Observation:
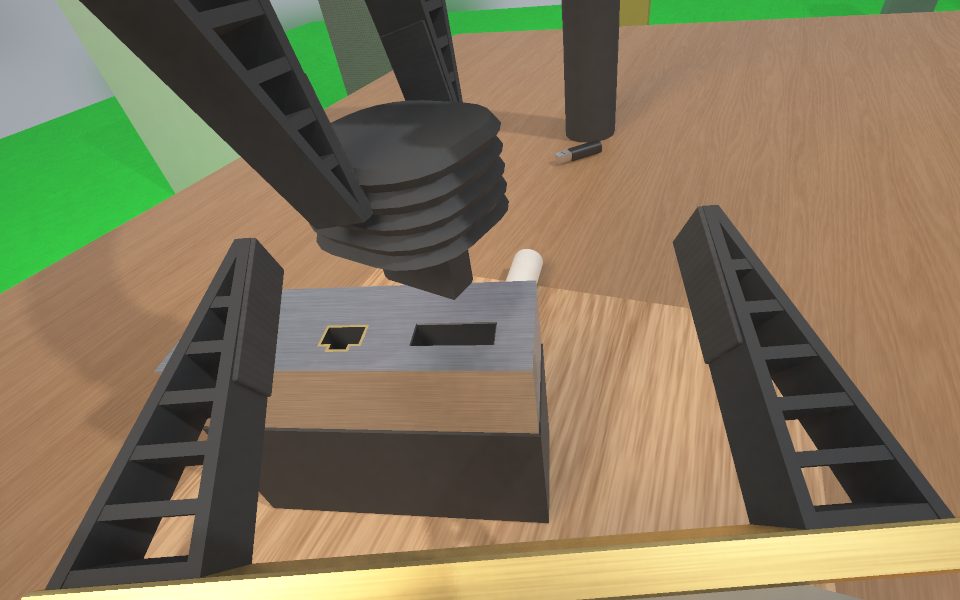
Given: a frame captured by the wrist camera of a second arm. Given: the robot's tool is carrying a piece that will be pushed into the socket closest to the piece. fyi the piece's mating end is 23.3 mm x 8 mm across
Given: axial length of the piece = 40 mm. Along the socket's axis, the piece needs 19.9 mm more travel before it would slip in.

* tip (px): (428, 281)
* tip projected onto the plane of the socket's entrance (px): (443, 334)

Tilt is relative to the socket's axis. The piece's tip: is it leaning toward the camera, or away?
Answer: toward

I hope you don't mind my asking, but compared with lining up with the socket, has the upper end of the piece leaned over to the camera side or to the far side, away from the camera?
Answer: Far side
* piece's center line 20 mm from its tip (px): (412, 213)
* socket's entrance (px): (453, 333)

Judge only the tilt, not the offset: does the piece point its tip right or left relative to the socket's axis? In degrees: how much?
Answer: left, 1°

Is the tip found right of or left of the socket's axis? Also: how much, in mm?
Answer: left, 3.0 mm

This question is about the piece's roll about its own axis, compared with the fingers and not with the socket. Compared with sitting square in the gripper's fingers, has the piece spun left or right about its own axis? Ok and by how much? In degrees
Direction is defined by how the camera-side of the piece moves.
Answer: left, 11°
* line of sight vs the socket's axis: 46°
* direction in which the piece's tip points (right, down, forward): [0.13, 0.78, 0.62]

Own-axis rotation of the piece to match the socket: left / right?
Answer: right

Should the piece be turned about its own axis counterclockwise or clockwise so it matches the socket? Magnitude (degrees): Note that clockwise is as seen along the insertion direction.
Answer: counterclockwise, 26°
